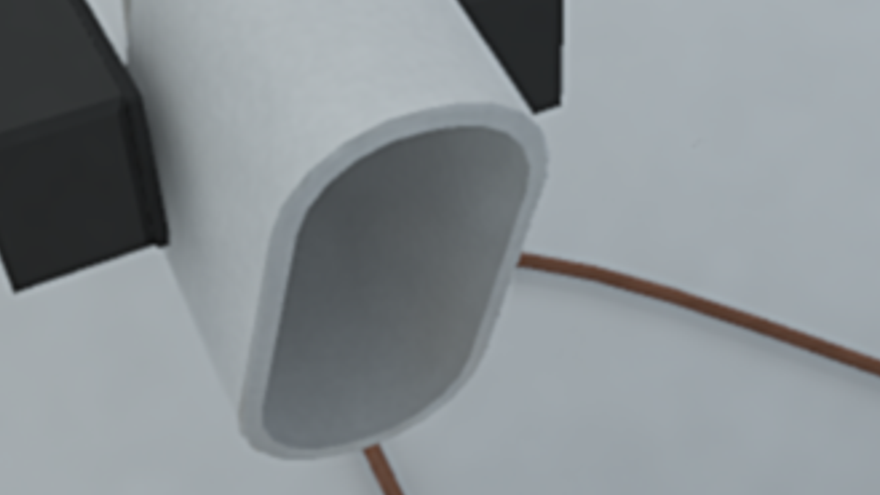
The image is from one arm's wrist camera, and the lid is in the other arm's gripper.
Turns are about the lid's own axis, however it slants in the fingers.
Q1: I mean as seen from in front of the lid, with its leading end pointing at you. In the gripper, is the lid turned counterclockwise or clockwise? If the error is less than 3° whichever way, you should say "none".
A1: clockwise
